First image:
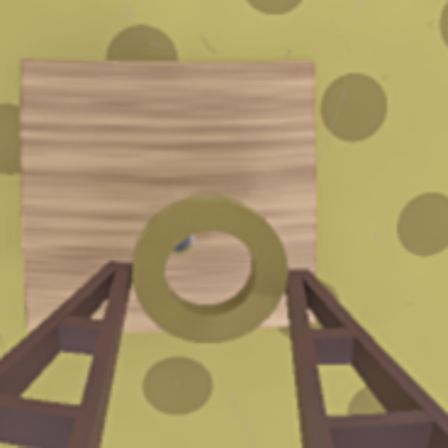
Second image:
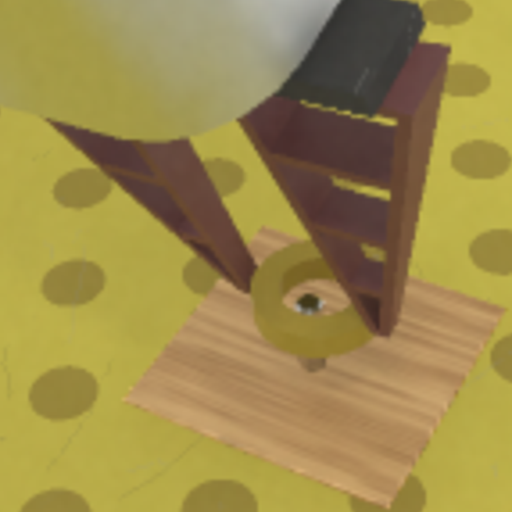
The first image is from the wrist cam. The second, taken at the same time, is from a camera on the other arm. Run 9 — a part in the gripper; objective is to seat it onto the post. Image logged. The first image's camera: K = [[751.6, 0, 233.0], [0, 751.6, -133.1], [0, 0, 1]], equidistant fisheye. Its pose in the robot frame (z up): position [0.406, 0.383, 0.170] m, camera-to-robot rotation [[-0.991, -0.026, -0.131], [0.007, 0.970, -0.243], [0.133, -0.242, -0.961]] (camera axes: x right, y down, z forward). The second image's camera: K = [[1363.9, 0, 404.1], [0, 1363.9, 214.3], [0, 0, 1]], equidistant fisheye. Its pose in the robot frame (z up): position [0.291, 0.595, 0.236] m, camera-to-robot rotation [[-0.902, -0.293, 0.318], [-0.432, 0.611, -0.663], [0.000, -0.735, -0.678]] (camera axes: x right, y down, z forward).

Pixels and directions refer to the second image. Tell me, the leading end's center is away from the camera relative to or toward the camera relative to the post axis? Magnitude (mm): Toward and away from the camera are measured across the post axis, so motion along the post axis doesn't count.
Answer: 6 mm toward
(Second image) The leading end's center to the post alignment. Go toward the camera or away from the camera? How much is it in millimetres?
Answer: 6 mm away
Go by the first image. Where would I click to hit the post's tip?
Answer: (178, 240)
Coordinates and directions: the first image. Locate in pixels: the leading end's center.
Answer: (207, 264)
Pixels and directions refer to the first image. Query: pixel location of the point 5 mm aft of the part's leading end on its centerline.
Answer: (210, 272)
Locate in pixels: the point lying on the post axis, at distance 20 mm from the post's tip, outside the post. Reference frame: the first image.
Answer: (185, 268)
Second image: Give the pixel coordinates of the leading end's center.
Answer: (320, 307)
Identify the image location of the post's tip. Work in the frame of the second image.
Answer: (308, 301)
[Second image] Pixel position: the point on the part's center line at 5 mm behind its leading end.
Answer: (319, 291)
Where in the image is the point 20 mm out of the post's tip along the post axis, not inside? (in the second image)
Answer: (304, 234)
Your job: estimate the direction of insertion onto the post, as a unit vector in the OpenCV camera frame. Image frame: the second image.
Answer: [0.00, 0.74, 0.68]
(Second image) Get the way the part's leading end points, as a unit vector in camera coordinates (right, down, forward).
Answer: [0.00, 0.74, 0.68]
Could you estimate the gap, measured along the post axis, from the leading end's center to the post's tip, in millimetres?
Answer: 4
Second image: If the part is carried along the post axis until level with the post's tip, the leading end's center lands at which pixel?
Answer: (321, 321)
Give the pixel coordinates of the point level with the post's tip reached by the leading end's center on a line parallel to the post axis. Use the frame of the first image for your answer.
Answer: (205, 259)
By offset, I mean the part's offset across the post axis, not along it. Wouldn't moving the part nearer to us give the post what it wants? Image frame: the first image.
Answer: Yes
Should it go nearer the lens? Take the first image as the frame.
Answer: Yes
